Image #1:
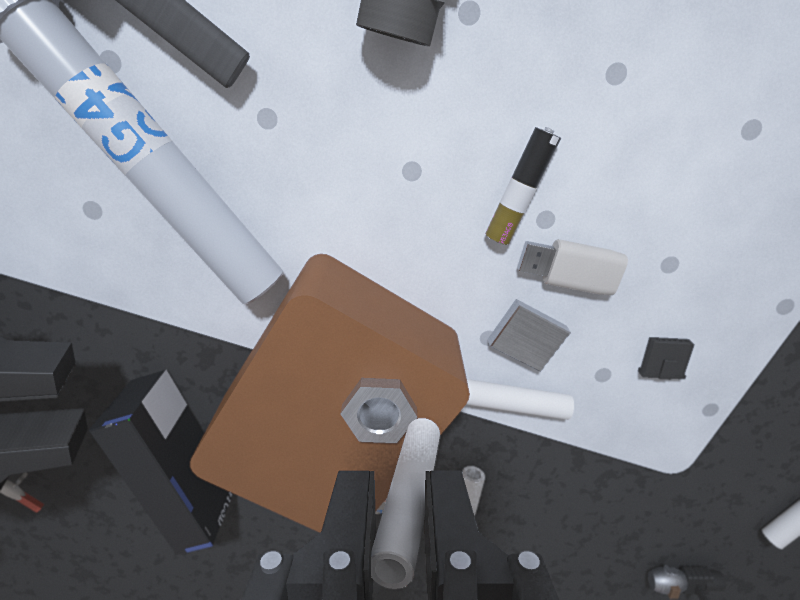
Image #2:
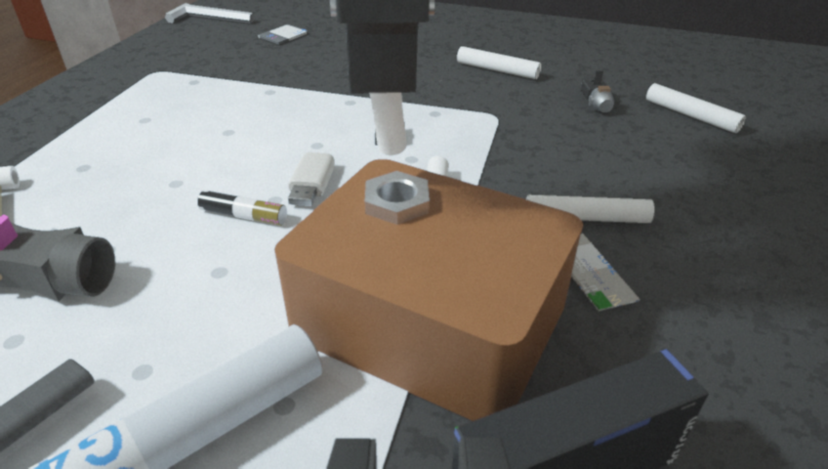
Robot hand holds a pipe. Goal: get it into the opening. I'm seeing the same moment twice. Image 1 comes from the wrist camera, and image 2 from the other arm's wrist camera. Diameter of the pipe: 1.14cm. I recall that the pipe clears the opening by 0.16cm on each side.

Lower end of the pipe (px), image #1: (423, 432)
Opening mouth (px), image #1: (379, 415)
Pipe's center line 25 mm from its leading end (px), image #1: (412, 478)
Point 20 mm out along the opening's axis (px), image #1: (376, 452)
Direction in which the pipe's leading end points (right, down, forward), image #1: [0.17, -0.32, 0.93]
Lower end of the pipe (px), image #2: (392, 146)
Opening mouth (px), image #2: (396, 190)
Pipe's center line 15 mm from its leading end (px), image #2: (388, 115)
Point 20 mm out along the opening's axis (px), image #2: (396, 145)
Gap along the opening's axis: 1.05 cm
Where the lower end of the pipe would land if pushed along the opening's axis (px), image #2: (392, 168)
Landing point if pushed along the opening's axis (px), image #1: (422, 414)
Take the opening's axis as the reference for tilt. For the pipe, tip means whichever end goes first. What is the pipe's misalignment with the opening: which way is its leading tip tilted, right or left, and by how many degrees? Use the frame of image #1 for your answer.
Right, 10 degrees
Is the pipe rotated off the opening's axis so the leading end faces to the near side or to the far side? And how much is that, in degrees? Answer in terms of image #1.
Far side, 5°
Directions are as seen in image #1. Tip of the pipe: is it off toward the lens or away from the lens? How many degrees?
Away from the lens, 5°
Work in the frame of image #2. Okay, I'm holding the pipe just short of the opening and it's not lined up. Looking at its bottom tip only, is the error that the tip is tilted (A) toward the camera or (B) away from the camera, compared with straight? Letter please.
B
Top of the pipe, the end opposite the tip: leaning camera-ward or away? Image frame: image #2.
Camera-ward
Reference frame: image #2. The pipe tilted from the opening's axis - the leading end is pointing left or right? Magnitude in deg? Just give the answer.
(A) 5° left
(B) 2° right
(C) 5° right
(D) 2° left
C
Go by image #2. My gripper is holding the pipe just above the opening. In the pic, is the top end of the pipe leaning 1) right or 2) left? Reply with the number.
2
